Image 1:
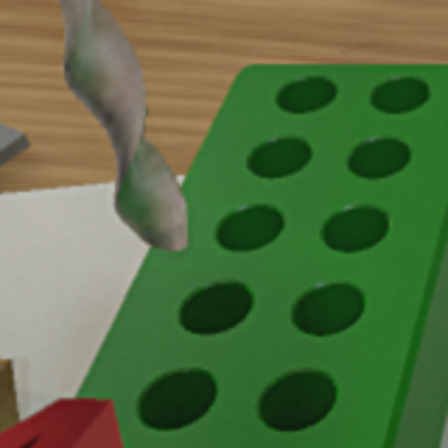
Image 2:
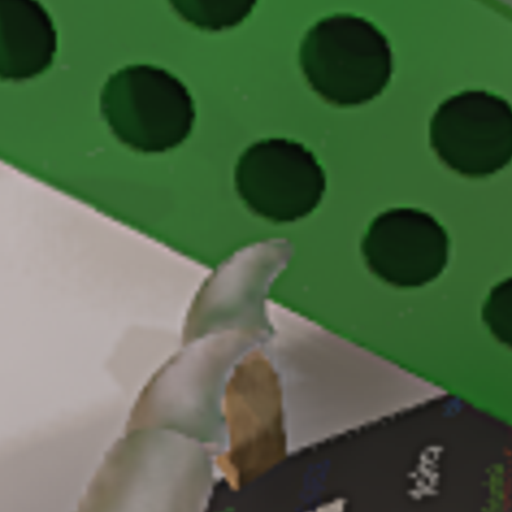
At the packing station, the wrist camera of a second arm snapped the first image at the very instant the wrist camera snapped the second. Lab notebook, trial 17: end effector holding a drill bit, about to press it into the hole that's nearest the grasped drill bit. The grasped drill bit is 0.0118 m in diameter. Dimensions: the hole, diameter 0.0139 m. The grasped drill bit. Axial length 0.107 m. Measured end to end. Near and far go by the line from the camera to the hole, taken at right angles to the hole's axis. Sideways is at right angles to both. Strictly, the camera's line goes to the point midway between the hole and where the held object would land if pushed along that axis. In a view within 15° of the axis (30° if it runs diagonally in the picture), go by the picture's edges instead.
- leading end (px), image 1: (161, 237)
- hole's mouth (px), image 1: (216, 306)
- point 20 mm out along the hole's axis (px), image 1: (187, 236)
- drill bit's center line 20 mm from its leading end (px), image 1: (132, 156)
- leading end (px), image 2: (259, 264)
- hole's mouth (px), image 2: (280, 181)
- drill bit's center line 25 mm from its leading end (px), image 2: (225, 337)
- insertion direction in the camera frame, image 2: [0.00, -0.46, 0.89]
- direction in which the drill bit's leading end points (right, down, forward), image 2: [0.00, -0.42, 0.91]
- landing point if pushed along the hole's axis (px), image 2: (284, 206)
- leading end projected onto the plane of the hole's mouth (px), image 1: (195, 315)

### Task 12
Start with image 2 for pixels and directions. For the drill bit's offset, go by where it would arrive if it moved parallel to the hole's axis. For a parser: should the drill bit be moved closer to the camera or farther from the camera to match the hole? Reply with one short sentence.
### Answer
It should be moved closer to the camera.

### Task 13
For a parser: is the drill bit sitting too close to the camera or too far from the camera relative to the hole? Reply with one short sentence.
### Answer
It is too far from the camera.

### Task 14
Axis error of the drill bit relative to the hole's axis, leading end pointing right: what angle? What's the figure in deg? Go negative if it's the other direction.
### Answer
1

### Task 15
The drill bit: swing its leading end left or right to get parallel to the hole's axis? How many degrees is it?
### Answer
left, 1°

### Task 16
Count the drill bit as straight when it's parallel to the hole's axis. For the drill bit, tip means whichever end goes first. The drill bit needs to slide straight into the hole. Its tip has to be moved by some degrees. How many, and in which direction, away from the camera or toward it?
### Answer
2 degrees, toward the camera.

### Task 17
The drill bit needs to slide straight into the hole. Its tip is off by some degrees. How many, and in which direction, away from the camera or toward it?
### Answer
2 degrees, away from the camera.
